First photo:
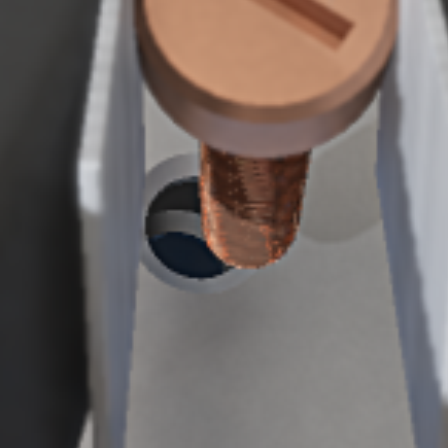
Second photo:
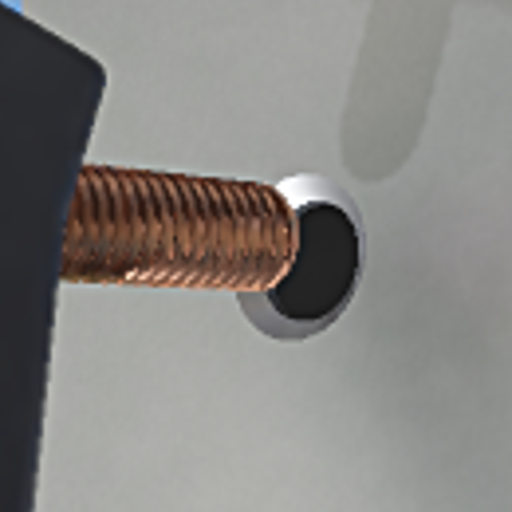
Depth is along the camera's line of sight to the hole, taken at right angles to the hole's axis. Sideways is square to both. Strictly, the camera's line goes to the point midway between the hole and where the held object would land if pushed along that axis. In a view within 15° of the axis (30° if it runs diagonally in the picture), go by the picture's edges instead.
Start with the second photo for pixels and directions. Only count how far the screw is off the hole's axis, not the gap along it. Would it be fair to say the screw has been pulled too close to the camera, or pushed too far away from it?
pulled

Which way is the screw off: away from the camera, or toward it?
toward

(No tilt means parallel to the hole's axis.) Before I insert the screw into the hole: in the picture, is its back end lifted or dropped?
Dropped

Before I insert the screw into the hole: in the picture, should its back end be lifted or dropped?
Lifted

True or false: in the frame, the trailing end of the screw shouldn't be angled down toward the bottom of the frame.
True

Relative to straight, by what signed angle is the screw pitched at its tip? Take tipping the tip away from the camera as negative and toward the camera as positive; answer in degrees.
+2°

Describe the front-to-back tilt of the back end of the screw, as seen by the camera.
Leaning away from the camera

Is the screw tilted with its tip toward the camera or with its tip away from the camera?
It's tilted 2° with its tip toward the camera.
